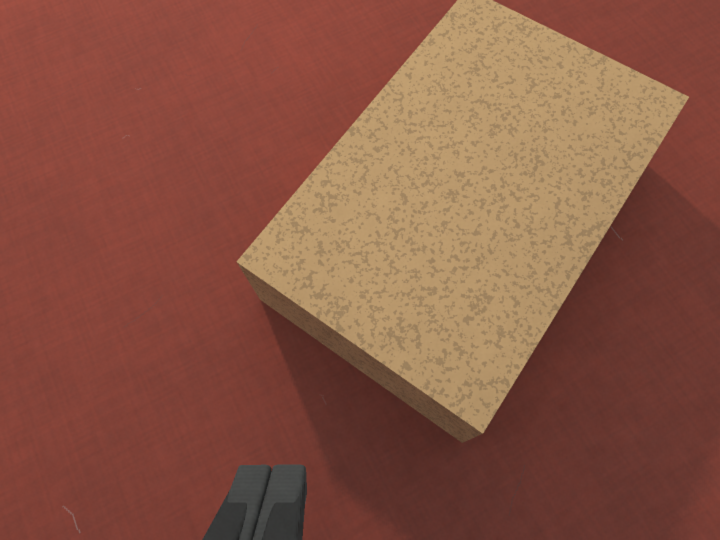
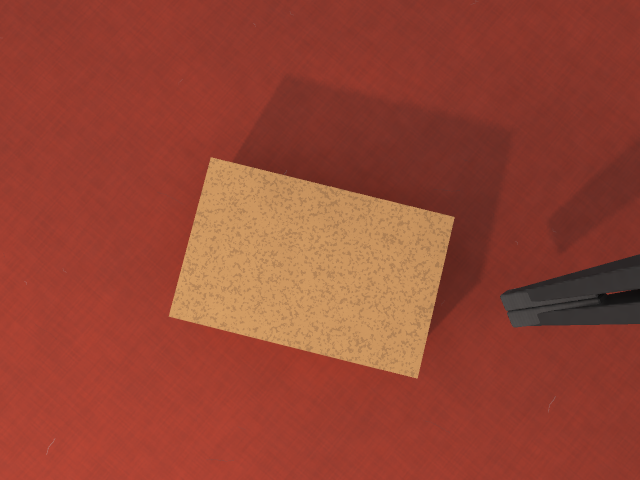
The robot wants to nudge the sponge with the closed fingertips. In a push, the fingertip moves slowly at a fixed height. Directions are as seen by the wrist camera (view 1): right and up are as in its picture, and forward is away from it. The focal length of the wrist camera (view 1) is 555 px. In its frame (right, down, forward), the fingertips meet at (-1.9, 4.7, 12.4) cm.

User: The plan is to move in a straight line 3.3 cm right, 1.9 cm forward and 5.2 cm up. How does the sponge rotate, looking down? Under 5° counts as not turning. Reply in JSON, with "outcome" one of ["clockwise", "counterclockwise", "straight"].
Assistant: {"outcome": "straight"}

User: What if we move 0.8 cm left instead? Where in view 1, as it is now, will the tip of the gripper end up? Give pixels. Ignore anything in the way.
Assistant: (238, 479)

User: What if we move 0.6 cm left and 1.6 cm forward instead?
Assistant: (257, 455)

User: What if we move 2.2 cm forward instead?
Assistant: (286, 447)

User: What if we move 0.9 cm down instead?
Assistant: (273, 518)
